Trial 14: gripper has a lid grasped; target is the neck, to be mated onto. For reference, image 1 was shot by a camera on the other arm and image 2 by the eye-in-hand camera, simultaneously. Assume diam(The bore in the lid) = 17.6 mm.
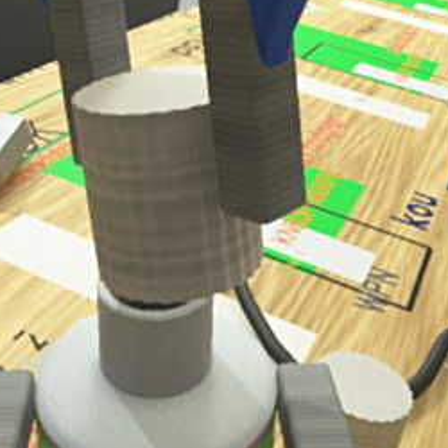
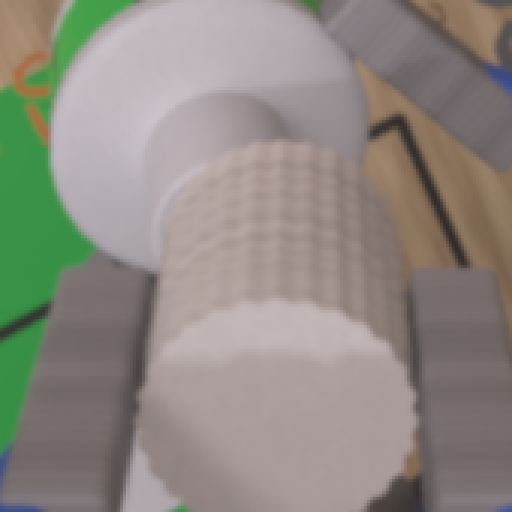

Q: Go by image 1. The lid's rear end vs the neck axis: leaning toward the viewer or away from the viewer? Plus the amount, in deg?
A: 8° away
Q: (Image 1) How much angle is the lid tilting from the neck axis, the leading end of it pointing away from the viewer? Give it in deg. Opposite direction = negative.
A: -8
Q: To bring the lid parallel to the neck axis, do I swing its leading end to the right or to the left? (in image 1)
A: left
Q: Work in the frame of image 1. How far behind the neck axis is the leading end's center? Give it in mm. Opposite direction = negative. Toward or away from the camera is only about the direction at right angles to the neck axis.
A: -2
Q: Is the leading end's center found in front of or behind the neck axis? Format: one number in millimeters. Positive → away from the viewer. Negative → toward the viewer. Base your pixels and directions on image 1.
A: -2
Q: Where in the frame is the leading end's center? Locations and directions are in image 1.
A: (181, 260)
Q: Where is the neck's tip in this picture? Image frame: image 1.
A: (155, 280)
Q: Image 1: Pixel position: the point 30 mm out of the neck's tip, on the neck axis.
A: (153, 89)
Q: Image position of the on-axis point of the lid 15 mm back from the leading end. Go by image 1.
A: (168, 159)
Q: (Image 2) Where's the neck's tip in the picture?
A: (234, 230)
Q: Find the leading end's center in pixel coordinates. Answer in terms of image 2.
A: (282, 243)
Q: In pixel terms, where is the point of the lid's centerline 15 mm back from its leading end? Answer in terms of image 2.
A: (278, 340)
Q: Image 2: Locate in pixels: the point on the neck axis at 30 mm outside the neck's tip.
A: (282, 437)
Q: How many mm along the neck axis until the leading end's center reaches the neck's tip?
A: 5 mm
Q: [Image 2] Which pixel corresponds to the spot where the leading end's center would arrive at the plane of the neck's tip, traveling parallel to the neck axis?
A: (274, 215)
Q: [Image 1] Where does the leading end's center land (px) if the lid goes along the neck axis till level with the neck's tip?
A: (181, 289)
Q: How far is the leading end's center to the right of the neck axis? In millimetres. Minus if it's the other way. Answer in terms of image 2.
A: 4
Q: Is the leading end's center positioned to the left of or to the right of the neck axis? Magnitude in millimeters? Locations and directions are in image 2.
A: 4 mm right
